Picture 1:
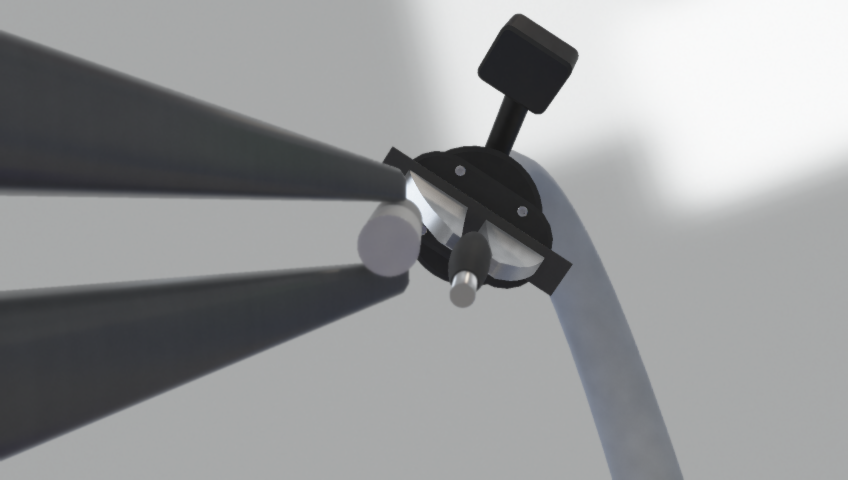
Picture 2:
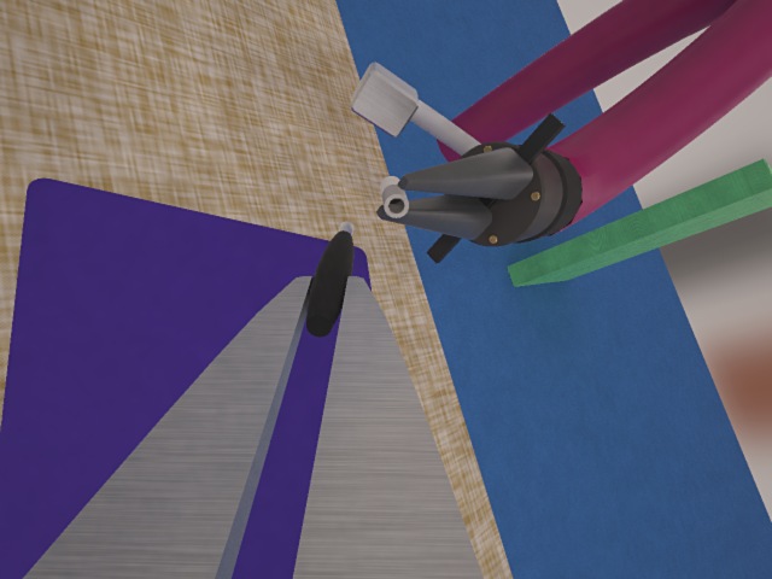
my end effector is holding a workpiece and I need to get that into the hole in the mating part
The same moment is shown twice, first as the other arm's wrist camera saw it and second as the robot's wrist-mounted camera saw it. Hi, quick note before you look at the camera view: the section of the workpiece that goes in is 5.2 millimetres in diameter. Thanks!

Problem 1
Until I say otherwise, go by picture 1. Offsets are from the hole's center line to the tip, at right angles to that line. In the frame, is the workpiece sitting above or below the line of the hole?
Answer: Below
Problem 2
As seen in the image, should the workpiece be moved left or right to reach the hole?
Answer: Left
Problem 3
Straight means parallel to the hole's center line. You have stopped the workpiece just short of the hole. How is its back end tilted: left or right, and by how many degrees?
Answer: Right, 6°
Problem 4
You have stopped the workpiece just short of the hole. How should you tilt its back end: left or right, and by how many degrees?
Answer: Left, 6°
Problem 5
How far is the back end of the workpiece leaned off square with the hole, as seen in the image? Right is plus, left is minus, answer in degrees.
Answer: 6°
